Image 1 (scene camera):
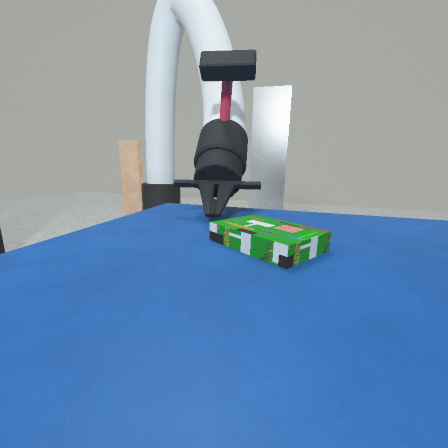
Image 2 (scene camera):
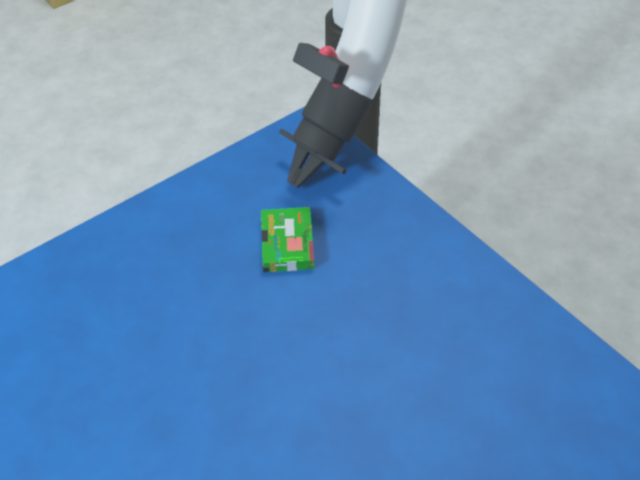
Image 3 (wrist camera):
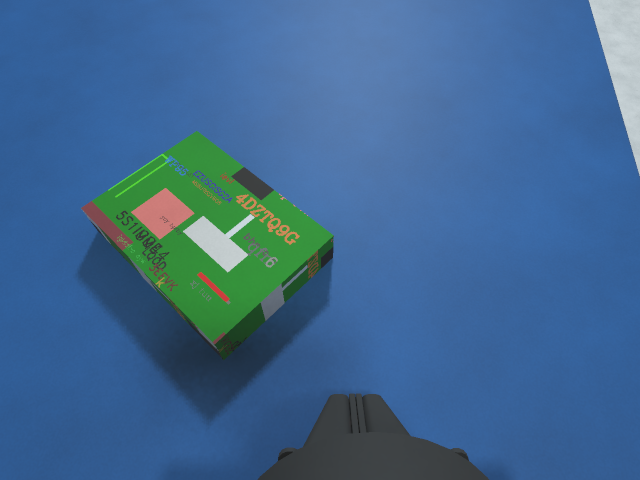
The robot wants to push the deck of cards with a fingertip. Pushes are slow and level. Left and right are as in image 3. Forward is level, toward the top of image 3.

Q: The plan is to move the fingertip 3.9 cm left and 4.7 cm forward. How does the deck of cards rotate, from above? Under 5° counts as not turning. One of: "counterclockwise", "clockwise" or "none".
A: none
